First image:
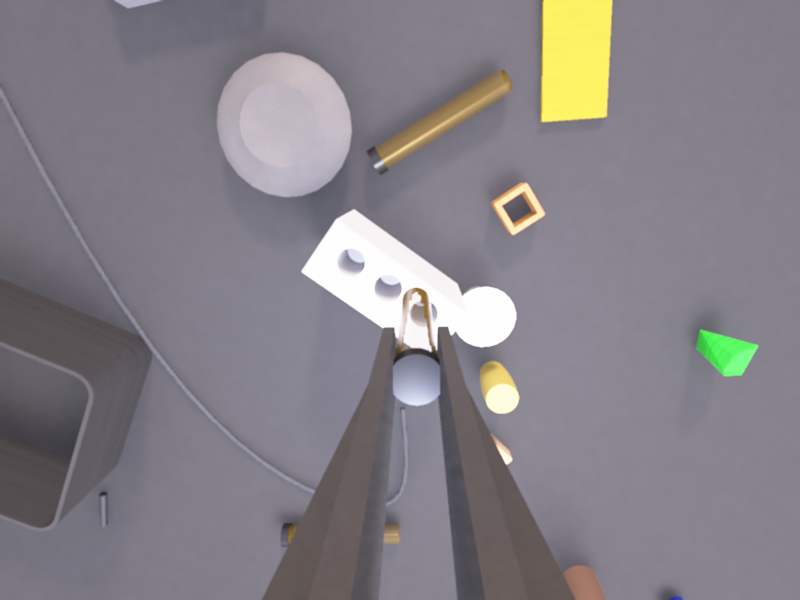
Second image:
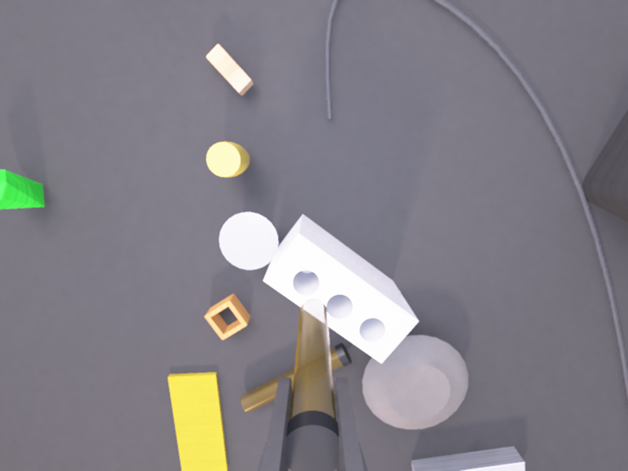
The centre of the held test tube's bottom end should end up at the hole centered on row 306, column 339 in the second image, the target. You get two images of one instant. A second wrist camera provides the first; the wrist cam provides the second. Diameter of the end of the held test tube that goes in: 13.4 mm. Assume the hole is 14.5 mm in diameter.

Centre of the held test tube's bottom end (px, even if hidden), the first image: (416, 300)
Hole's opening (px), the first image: (387, 288)
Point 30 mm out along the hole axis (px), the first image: (383, 305)
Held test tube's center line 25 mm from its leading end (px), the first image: (416, 315)
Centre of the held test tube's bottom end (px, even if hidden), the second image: (313, 310)
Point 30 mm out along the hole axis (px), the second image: (344, 334)
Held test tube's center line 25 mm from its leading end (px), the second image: (313, 335)
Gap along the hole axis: 11.5 mm
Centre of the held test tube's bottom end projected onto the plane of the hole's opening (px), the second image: (313, 301)
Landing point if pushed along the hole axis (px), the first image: (415, 293)
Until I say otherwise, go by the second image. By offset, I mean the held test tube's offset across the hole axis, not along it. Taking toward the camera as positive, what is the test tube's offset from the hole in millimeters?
4.2 mm
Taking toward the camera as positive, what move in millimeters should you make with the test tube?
-4.2 mm
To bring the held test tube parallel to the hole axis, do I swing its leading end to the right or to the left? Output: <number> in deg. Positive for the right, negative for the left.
0
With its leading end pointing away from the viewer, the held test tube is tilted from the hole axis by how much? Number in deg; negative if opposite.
0
